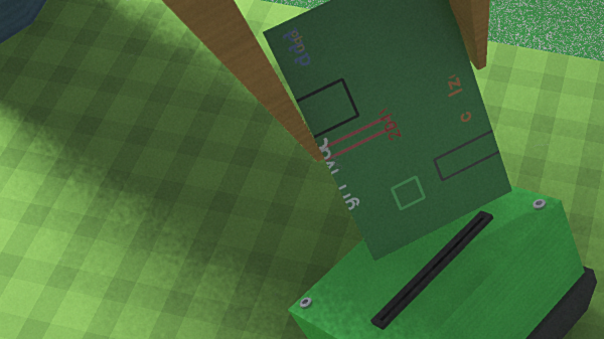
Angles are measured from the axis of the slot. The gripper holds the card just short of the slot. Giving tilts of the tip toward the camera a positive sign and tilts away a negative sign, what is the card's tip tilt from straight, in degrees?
+2.2°
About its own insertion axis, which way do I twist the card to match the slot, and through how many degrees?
Counterclockwise, through 23.4 degrees.
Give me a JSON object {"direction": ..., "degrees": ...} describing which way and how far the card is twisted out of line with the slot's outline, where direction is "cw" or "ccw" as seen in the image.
{"direction": "cw", "degrees": 23.4}
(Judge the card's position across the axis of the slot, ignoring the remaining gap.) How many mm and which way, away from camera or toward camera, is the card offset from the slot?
4 mm away from the camera.
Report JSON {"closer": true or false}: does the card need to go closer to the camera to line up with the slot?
{"closer": true}
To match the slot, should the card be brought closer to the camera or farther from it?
Closer
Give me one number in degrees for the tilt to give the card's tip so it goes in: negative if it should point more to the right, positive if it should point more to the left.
-2.6°
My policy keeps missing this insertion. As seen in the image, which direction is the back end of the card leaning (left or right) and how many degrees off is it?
Right, 2.6 degrees
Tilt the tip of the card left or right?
Right
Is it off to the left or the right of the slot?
right
